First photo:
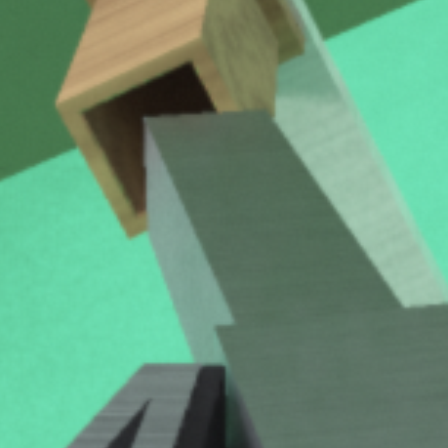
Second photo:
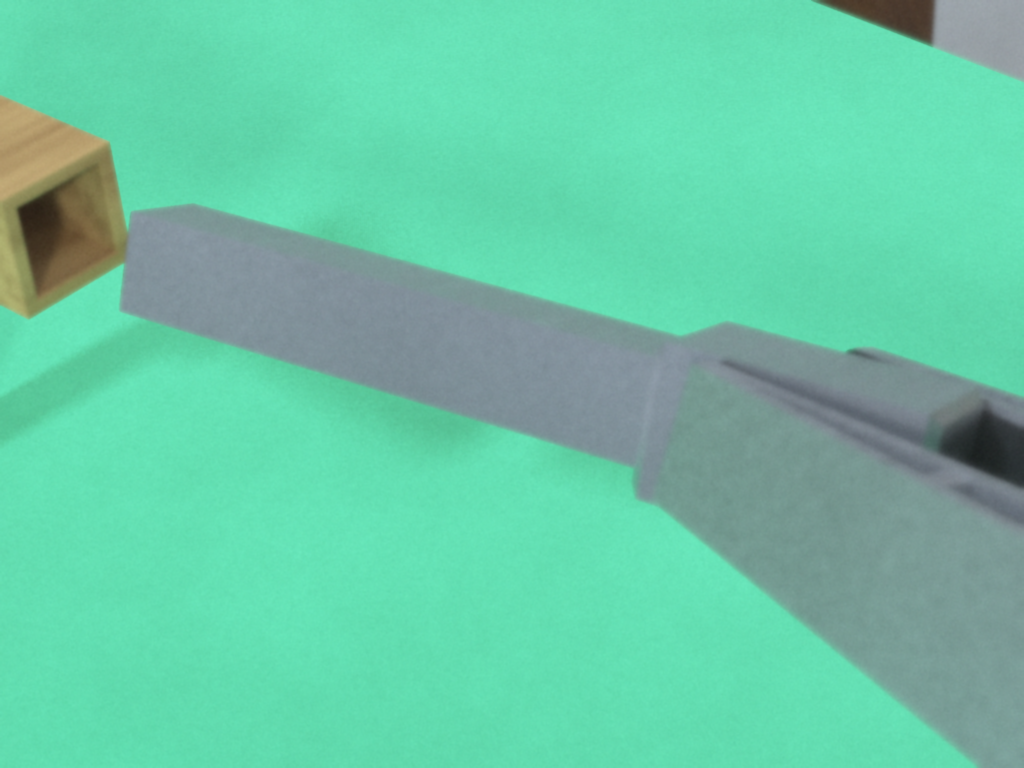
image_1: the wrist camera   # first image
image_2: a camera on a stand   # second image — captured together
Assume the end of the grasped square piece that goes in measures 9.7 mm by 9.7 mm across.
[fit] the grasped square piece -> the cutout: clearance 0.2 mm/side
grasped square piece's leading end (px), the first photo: (206, 171)
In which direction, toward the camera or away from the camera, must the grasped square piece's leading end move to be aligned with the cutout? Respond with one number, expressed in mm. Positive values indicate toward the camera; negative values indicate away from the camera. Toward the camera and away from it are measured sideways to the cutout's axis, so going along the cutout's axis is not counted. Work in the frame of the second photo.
4
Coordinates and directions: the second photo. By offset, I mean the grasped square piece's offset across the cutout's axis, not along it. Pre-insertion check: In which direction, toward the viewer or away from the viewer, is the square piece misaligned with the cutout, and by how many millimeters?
Away from the viewer, 4 mm
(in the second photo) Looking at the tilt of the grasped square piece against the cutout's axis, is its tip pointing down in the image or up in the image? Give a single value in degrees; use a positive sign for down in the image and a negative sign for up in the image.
7.4
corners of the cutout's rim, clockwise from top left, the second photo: (18, 208), (99, 163), (117, 251), (38, 297)
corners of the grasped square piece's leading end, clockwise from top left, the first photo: (143, 116), (265, 107), (268, 224), (147, 234)
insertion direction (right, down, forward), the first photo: [-0.10, -0.22, 0.97]
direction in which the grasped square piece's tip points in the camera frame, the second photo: [-0.87, -0.26, 0.42]
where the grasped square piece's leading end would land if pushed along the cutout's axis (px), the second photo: (100, 230)
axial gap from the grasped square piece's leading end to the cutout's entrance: 8 mm
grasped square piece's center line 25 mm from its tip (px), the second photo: (374, 319)
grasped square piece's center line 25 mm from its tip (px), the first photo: (254, 264)
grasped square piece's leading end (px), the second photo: (153, 255)
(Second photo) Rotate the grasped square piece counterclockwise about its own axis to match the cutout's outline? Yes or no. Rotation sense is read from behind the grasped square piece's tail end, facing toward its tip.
yes
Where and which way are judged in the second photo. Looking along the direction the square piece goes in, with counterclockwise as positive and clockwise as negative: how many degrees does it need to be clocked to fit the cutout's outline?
25.2°
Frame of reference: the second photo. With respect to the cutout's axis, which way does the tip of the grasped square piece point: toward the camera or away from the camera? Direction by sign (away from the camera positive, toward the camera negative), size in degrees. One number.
-8.3
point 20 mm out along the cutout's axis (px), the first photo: (145, 224)
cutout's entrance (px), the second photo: (69, 230)
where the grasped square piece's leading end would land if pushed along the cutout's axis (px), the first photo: (211, 139)
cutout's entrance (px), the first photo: (163, 139)
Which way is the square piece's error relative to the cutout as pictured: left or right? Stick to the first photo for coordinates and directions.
Right
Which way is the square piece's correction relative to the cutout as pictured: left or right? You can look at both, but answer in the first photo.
Left
